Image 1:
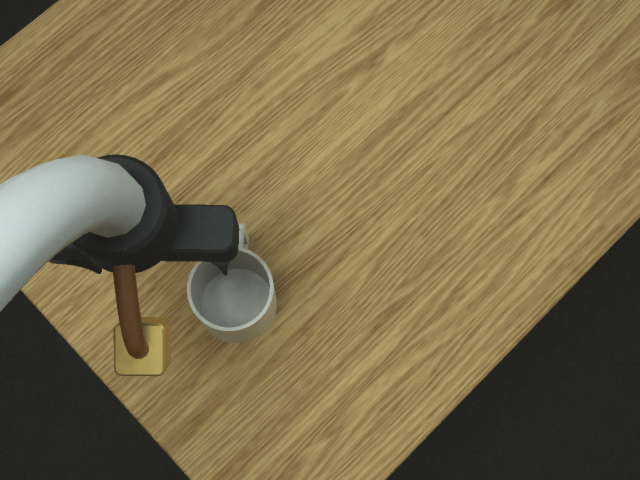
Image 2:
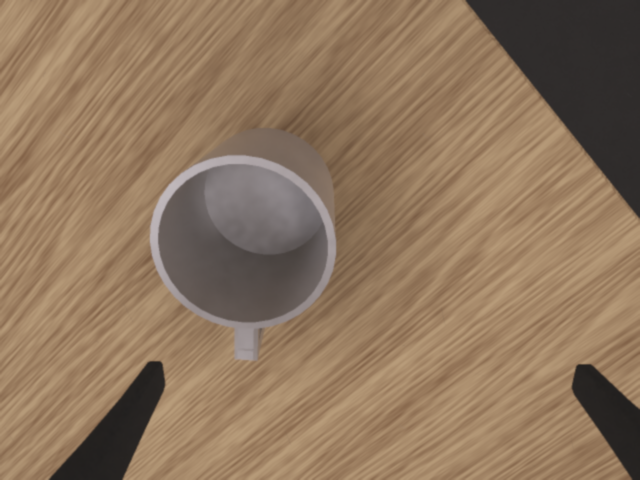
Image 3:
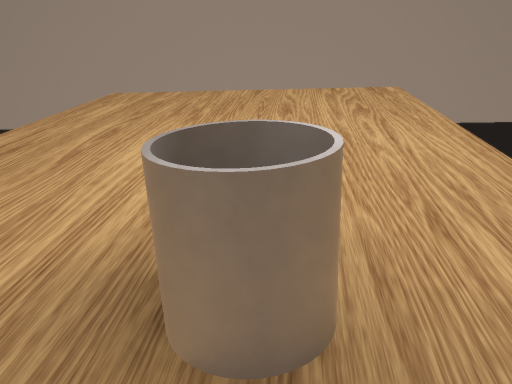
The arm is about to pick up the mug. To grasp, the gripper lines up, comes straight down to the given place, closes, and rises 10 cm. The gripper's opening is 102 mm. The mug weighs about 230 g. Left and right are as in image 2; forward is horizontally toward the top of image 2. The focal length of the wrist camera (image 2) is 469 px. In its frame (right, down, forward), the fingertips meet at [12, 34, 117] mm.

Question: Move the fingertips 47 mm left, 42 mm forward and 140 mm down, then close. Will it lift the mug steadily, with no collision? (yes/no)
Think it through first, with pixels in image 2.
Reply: Open fingertips: [153, 130] and [356, 129]
Their height above the table: 43 mm
Way in: clear.
The fingers overlap it by 45 mm from their tips.
They meet a corner or a slope.
That's too steep for friction to hold.
Answer: no

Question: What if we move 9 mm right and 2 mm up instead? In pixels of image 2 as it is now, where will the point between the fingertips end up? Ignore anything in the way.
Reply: [406, 380]

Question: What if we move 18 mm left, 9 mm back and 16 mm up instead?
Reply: [293, 453]

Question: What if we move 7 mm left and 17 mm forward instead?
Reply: [340, 314]

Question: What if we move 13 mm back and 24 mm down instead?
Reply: [359, 361]
